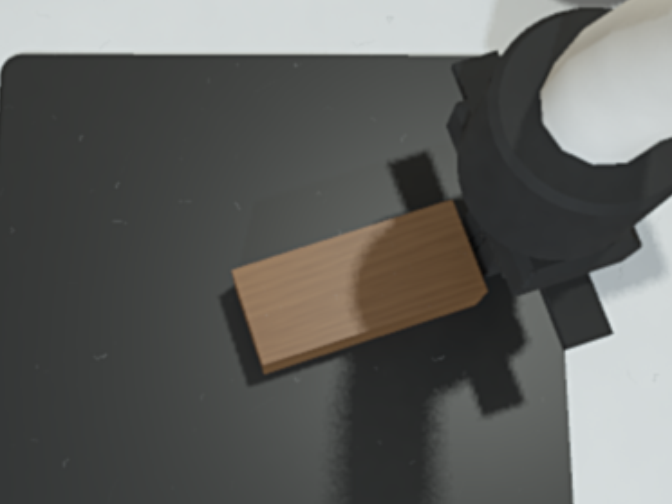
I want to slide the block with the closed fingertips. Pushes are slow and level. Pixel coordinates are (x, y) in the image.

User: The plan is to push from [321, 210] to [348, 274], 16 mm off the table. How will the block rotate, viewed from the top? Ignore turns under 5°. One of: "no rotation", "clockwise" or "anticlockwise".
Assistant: no rotation

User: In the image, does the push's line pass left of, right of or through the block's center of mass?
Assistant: Through it

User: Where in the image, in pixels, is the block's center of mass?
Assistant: [356, 288]

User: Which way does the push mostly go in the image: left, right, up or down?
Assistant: down
